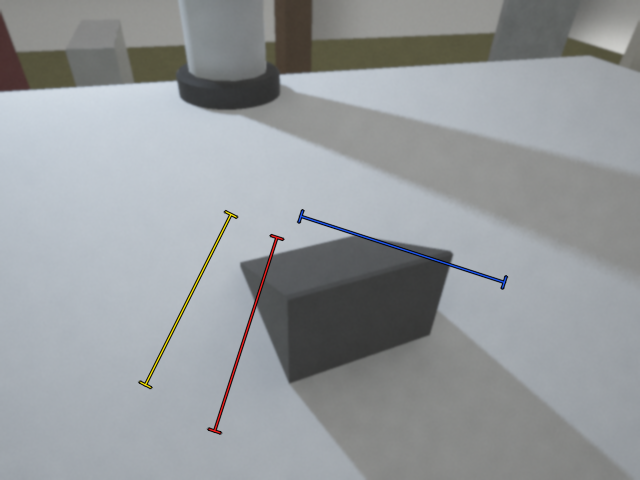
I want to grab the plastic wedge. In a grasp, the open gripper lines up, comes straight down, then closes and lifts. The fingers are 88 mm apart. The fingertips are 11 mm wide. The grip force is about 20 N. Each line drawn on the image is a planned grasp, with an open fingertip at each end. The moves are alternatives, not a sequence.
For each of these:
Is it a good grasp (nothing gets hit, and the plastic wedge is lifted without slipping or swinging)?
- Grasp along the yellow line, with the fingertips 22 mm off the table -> No
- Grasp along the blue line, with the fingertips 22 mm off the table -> No
